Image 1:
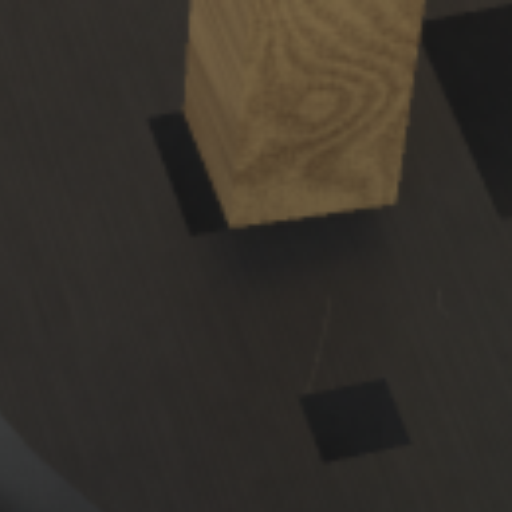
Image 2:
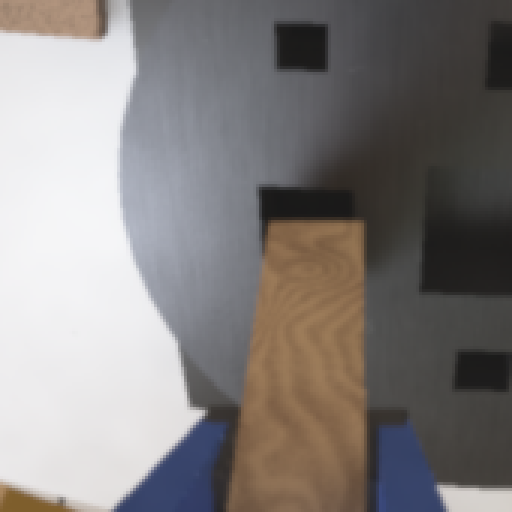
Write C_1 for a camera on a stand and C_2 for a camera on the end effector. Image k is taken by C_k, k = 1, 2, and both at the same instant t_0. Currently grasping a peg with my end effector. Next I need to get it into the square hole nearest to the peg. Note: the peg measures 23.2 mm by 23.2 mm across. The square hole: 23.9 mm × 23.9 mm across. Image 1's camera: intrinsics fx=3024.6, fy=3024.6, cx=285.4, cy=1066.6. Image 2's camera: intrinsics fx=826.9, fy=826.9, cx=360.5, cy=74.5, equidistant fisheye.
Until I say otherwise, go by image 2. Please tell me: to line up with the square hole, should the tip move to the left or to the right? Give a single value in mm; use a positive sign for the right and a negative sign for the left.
-4.6

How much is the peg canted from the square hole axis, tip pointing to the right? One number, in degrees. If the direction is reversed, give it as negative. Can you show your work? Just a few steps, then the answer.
Tip at (318, 256)
50 mm back along its center line: (308, 405)
If it were straight, that would be at (288, 405)
The difference has a component of 19.7 px to the right
At about 4.86 px/mm, that's 19.7 / 4.86 = 4.1 mm
Its rear end leans asin(4.1 / 50) = 5° that way, so its tip points to the left
So: -5

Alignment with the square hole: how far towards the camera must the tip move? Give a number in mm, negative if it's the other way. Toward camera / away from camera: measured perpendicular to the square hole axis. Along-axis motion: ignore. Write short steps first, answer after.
Image 2: tip at (318, 256), square hole at (306, 226)
Image 1: tip at (288, 161), square hole at (251, 159)
Let g be the gap along the axis, d the offset away from image 2's camera, and s the offset to the right in image 2
s ≈ 4.6 mm
In image 2 it looks 6.8 mm out along the axis: 0.62 g + 0.79 d - 0.01 s = 6.8
In image 1 it looks -0.3 mm out along the axis: 0.74 g - 0.68 d + 0.05 s = -0.3
Solving: g = 4.2 mm, d = 5.4 mm
So: 5.4

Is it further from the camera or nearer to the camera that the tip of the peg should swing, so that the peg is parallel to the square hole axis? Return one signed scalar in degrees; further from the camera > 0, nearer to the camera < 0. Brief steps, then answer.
If it were straight, the peg would be seen about 40° from end-on
It's seen about 39° from end-on
Its rear end leans 40 - 39 = 1° nearer to the camera, so its tip points further from the camera
So: -1
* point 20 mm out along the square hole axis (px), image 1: (250, 43)
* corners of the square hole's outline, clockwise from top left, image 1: (146, 117), (310, 85), (359, 202), (190, 236)
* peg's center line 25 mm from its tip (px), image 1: (303, 9)
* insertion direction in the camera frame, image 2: [0.08, -0.45, 0.89]
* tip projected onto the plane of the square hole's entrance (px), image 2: (320, 246)
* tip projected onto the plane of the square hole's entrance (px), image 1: (288, 185)

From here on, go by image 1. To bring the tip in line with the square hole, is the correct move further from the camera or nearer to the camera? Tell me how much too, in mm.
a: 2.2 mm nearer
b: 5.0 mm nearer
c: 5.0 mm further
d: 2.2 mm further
c
